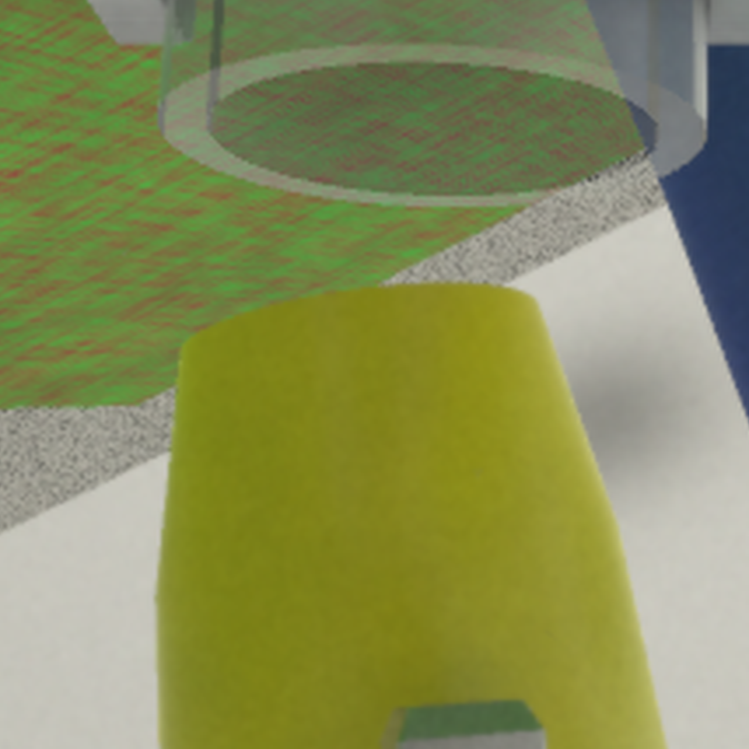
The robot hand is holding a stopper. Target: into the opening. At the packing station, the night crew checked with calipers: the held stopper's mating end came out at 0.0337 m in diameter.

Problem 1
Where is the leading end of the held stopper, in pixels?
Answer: [362, 333]
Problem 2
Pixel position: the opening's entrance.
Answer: [435, 136]
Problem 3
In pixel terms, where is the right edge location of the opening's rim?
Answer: [657, 144]
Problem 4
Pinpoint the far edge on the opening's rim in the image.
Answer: [430, 195]
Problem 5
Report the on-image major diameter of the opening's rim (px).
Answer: 451
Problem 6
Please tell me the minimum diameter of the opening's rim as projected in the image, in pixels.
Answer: 134
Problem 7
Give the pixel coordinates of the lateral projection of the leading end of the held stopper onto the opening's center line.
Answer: [430, 319]
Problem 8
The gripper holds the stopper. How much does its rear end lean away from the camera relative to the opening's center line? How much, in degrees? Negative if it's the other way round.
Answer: -2
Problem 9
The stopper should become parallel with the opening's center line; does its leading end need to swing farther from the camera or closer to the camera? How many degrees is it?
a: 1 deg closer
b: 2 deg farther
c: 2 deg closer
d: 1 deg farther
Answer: c
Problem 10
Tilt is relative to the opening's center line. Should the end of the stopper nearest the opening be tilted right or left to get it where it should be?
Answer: right
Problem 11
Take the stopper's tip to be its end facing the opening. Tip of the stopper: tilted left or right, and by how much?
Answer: Left by 9°
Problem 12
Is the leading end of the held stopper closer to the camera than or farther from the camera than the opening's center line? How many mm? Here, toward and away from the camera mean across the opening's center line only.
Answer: 5.6 mm farther
